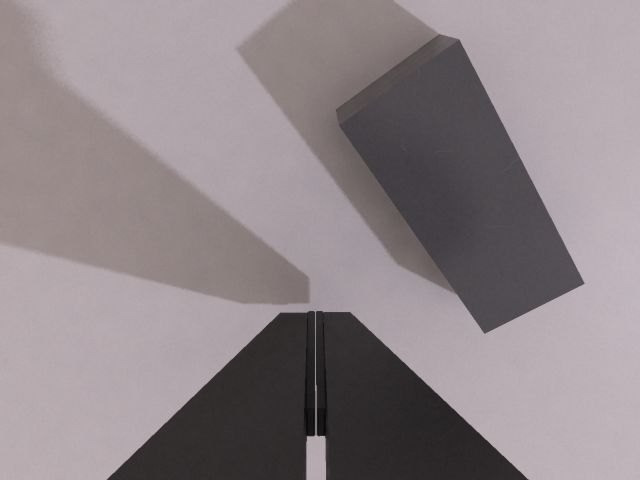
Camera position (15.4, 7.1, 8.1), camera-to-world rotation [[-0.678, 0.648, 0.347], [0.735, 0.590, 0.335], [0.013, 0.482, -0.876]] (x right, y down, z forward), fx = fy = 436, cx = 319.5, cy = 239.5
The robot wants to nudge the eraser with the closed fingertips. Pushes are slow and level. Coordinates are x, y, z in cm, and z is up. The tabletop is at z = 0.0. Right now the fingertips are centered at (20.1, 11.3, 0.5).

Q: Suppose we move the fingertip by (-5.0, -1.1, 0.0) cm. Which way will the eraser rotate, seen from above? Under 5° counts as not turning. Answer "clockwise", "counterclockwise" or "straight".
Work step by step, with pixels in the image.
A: The push goes from (315, 322) to (459, 122).
In the image, it goes mostly up.
The center of mass is at (464, 199).
The push's line passes left of the center of mass.
Pushing up, left of the center of mass, turns it clockwise.
Answer: clockwise

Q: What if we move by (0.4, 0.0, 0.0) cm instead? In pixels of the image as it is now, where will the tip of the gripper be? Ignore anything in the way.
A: (303, 333)

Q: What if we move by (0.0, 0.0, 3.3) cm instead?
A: (316, 462)

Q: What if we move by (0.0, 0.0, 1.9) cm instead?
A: (315, 388)

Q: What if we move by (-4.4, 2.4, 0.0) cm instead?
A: (546, 257)
